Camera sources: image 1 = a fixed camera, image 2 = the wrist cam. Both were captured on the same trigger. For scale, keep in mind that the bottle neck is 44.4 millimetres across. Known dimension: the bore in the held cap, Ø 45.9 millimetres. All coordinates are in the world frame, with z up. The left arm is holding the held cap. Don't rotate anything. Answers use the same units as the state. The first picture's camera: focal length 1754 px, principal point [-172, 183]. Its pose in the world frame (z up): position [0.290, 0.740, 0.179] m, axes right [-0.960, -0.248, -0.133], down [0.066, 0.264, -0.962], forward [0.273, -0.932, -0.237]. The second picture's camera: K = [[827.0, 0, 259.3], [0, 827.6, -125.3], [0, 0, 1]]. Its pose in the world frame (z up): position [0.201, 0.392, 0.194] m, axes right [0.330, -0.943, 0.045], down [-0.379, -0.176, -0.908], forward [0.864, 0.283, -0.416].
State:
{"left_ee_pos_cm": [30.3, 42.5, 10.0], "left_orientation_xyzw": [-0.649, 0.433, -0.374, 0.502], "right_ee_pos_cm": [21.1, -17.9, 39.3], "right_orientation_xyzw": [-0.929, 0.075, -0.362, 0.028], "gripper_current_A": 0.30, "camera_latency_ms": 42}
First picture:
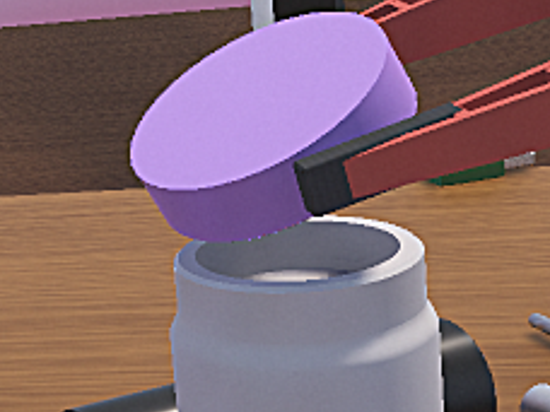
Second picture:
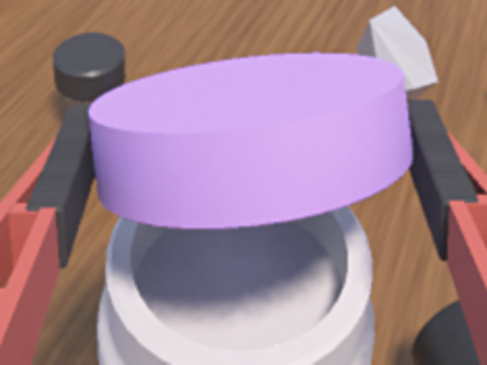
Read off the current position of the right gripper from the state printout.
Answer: [21.1, -17.9, 39.3]
